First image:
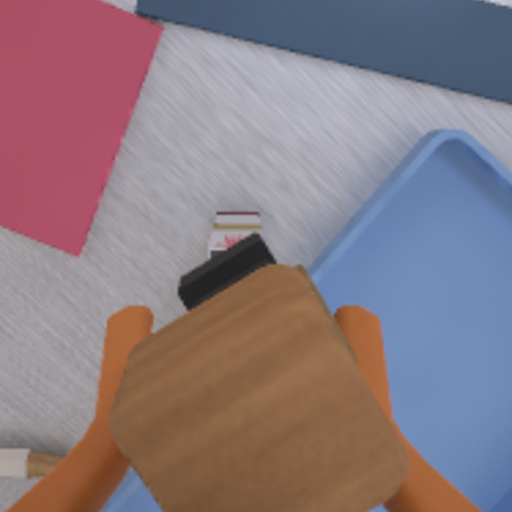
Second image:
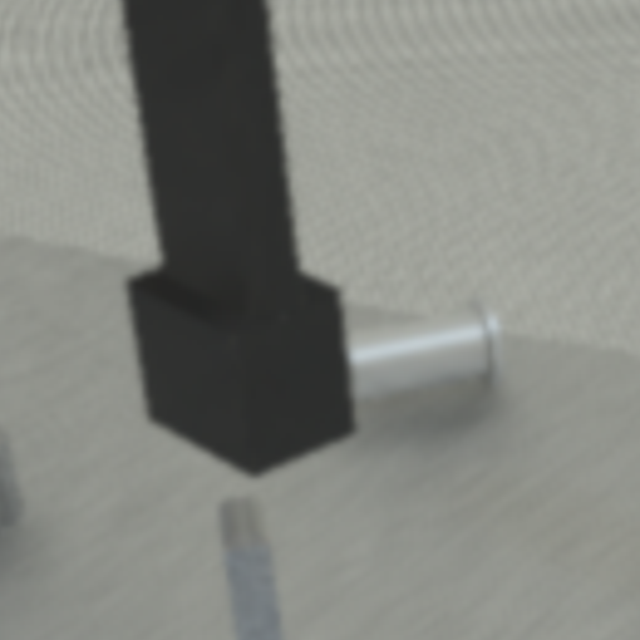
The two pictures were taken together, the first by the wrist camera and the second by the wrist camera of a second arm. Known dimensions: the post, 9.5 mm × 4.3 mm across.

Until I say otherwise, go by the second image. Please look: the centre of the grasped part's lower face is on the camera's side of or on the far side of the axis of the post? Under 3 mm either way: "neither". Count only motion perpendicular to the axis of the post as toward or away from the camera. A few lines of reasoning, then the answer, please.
Leading end at x=251, y=427, post at x=241, y=514
Gap along the axis ≈ 8.1 mm
Pushed straight on, it lands at x=262, y=511
Its miss has a component of 0.3 px away from the camera
Scale that way ≈ 4.83 px/mm
Offset = 0.3 / 4.83 = 0.1 mm
Answer: neither

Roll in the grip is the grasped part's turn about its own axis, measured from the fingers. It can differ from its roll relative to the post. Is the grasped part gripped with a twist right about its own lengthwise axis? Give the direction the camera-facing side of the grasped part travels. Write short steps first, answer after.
Across its leading end, its midline runs from x=196, y=450 to x=304, y=404
Square in the fingers, that would run from x=185, y=436 to x=316, y=418
So it's rolled about 31° right
Answer: Yes

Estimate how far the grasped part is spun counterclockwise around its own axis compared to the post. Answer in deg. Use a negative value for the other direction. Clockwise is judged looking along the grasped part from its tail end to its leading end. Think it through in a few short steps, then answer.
Across its leading end, its midline runs from x=196, y=450 to x=304, y=404
Matched to the post, that would run from x=185, y=436 to x=316, y=418
So it's rolled about 31° counterclockwise
Answer: 31
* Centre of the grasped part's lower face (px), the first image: x=234, y=281
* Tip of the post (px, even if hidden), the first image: x=234, y=284
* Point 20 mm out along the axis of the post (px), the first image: x=233, y=304
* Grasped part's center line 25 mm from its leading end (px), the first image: x=238, y=308
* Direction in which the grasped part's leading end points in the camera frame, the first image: [-0.04, -0.24, 0.97]
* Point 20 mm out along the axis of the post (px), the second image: x=212, y=301
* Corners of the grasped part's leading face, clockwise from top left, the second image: x=144, y=420, x=250, y=376, x=361, y=434, x=252, y=481
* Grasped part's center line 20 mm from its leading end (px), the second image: x=221, y=208
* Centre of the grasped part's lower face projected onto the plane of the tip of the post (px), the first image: x=234, y=274
